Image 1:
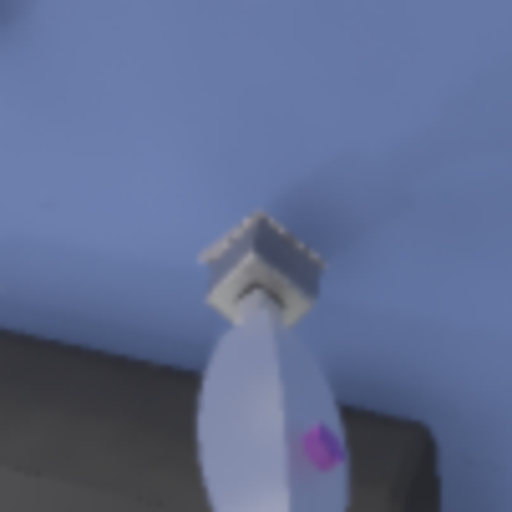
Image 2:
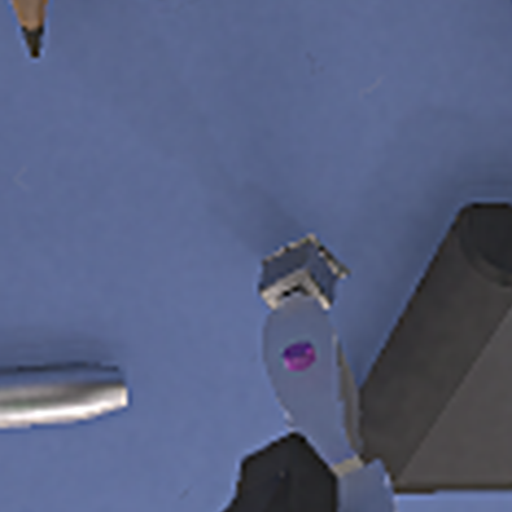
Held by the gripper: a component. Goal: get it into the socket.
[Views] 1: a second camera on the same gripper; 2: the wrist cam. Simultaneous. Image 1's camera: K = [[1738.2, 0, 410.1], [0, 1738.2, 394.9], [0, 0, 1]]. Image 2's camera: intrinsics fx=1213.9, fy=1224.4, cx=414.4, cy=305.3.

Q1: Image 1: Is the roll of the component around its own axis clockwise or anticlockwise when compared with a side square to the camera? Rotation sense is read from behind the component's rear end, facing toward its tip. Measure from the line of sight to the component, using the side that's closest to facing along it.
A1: Anticlockwise
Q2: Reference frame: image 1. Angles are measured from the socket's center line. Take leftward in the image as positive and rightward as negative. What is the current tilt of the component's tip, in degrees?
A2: 9°
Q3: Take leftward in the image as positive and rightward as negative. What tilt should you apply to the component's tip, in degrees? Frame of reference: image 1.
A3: -9°
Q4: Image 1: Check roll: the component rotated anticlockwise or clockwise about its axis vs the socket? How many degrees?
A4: Hard to tell from this view: somewhere between 36° clockwise and 2° clockwise. I'd look again from closer, or from another side.
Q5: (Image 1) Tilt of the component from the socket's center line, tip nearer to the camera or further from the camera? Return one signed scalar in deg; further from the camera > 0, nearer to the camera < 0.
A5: -8
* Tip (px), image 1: x=259, y=305
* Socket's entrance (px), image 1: x=260, y=303
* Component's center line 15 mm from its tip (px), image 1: x=268, y=401
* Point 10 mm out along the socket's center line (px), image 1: x=252, y=351
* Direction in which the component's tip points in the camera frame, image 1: [-0.12, -0.63, 0.77]
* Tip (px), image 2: x=294, y=301
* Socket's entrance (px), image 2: x=295, y=299
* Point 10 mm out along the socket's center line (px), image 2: x=288, y=335
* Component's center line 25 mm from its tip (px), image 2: x=313, y=386
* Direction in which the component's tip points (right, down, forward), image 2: [-0.19, -0.44, 0.88]
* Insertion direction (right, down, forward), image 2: [0.01, -0.51, 0.86]
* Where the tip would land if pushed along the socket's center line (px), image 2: x=294, y=299
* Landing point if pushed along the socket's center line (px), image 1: x=260, y=303
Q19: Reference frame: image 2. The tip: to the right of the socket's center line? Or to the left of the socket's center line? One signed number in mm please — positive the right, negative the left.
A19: 0.0
